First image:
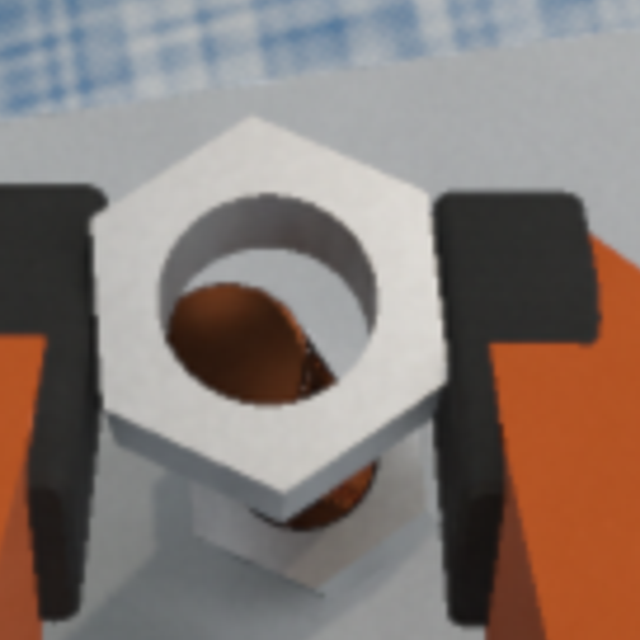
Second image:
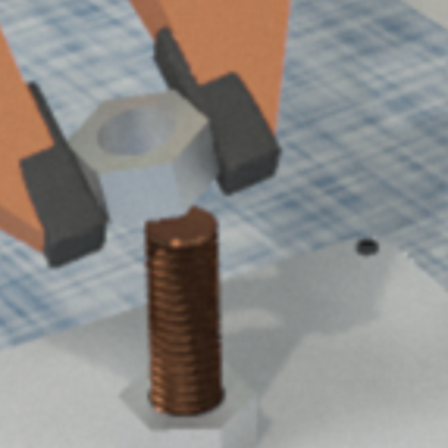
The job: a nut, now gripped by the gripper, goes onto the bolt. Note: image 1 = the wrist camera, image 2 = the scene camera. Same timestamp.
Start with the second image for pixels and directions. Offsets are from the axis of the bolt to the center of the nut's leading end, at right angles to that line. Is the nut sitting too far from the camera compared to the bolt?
No
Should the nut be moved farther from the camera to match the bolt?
Yes
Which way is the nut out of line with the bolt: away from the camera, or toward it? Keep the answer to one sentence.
It is out of line toward the camera.
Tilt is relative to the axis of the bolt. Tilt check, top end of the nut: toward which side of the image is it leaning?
Left
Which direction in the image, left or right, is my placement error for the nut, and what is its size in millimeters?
Left, 4.6 mm
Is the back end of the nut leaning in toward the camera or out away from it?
toward
